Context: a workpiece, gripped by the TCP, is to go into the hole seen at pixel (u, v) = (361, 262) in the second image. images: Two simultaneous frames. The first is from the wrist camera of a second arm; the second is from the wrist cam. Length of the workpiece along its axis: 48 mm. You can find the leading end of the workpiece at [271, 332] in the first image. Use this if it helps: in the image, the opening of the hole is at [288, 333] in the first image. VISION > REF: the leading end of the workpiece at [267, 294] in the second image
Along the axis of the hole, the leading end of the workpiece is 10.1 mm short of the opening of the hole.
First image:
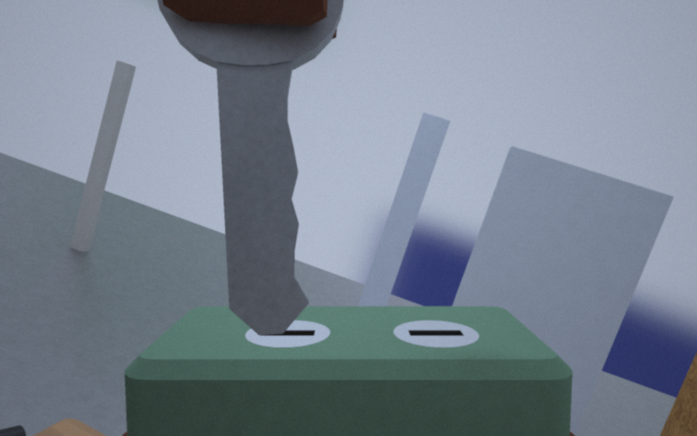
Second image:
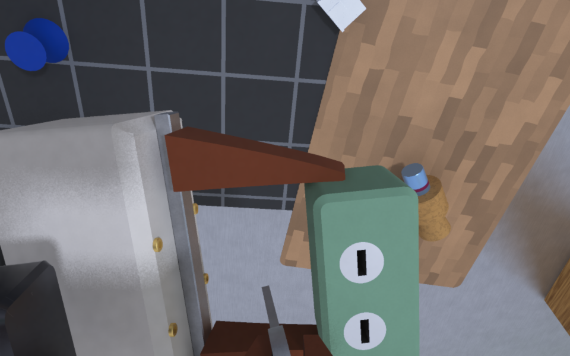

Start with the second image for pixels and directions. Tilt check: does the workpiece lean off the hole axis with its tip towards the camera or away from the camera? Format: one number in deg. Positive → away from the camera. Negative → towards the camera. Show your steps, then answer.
If it were straight, the workpiece would be seen about 30° from end-on
It's seen about 27° from end-on
Its rear end leans 30 - 27 = 3° towards the camera, so its tip points away from the camera
Final answer: 3
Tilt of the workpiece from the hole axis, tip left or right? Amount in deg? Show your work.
Tip at [267, 294]
20 mm back along its center line: [275, 331]
If it were straight, that would be at [267, 336]
The difference has a component of 9.8 px right
At about 4.03 px/mm, that's 9.8 / 4.03 = 2.4 mm
Its rear end leans asin(2.4 / 20) = 7° that way, so its tip points left
Final answer: left, 7 degrees
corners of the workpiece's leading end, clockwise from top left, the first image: [260, 331], [283, 329], [283, 333], [259, 335]
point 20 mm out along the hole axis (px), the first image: [286, 215]
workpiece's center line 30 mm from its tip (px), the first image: [256, 55]
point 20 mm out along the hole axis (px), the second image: [378, 295]
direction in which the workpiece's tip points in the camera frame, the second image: [-0.15, -0.17, 0.97]
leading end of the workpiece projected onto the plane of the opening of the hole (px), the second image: [267, 278]
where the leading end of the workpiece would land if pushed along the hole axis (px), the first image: [272, 422]
